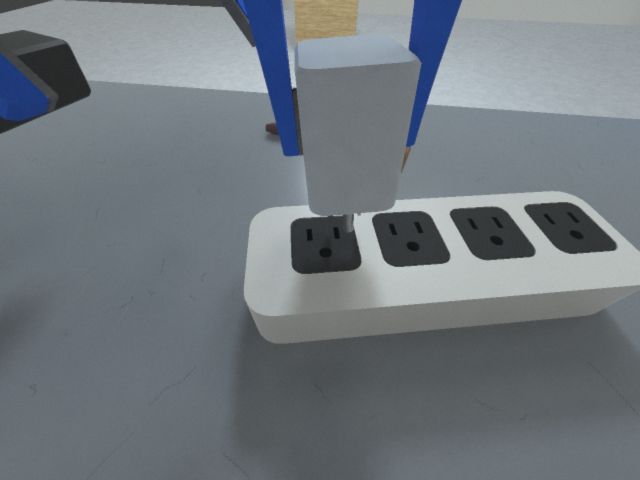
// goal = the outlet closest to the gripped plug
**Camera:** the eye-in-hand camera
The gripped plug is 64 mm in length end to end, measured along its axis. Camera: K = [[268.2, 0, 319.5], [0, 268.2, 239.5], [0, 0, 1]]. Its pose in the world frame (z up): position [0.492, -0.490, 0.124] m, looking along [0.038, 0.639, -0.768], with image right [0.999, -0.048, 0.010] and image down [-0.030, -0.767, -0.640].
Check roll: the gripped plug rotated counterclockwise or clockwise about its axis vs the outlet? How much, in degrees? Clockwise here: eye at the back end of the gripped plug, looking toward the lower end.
Clockwise, 2°
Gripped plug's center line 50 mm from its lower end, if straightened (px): (359, 105)
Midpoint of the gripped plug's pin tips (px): (345, 220)
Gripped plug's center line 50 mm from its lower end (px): (348, 101)

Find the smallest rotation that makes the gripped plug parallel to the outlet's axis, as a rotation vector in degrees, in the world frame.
[4, 3, 0]

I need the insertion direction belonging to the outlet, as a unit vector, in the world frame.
[0.00, 0.00, -1.00]

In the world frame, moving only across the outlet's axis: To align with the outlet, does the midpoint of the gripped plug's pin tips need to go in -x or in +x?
-x
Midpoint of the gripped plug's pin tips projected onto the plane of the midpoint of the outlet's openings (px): (344, 232)

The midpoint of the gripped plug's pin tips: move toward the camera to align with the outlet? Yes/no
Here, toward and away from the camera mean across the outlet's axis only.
Yes

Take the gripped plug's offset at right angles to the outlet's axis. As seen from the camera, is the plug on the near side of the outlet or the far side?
far
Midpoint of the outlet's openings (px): (324, 242)

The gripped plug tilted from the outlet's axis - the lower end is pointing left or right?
Right

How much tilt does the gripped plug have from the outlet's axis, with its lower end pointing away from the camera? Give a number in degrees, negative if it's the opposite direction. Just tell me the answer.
-4

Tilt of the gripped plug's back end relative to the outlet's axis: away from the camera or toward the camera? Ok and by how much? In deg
Away, 4°
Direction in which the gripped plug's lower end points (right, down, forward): [0.05, 0.69, 0.72]
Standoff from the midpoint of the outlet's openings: 0.82 cm

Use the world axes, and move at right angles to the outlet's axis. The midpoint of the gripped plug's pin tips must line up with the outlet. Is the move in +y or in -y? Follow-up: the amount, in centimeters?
-y, 0.55 cm
